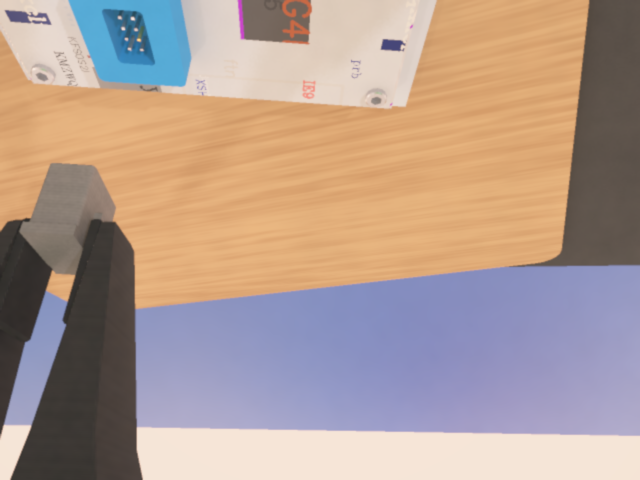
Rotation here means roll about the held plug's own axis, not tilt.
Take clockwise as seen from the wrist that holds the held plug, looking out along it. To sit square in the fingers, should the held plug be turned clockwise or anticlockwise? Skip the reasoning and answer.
Anticlockwise

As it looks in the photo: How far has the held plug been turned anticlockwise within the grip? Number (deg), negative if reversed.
-5
